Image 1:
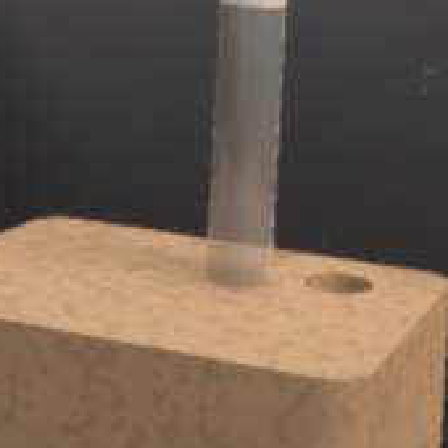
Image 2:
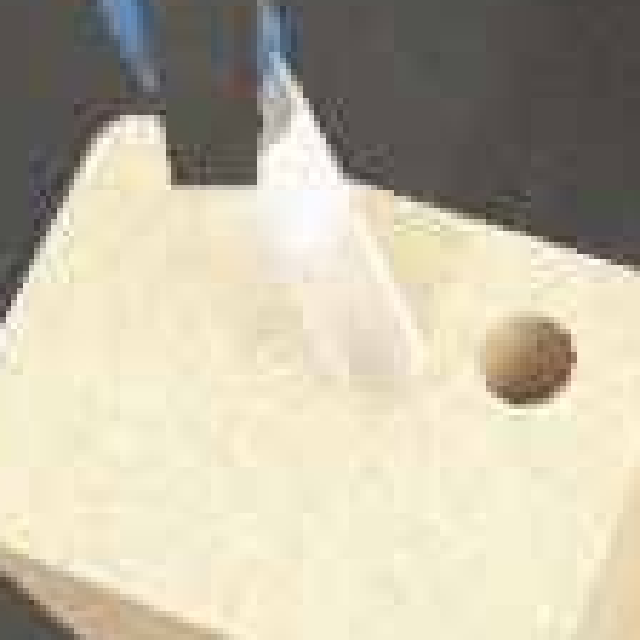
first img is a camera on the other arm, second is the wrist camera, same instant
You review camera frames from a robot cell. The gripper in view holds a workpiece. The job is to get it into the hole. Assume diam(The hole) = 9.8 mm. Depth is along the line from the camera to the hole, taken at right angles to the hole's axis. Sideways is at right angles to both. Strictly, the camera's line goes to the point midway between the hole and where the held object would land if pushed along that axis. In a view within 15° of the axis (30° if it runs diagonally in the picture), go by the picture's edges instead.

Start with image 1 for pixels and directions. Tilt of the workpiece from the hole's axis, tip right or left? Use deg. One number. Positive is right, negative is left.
0

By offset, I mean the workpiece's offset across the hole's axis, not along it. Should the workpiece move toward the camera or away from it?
away

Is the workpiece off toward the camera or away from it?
toward

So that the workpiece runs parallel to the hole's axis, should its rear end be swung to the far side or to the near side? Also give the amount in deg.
0 degrees
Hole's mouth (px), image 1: (338, 283)
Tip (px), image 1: (238, 278)
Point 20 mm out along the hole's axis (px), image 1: (346, 142)
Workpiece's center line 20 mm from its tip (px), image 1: (246, 136)
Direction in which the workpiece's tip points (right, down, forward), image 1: [-0.06, 1.00, 0.04]
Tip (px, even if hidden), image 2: (386, 369)
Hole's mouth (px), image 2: (526, 359)
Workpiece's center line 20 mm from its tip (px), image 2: (344, 291)
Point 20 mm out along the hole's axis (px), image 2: (494, 279)
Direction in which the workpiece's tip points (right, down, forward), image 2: [0.23, 0.46, 0.86]
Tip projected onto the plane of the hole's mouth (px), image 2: (387, 370)
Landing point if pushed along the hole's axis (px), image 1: (238, 279)
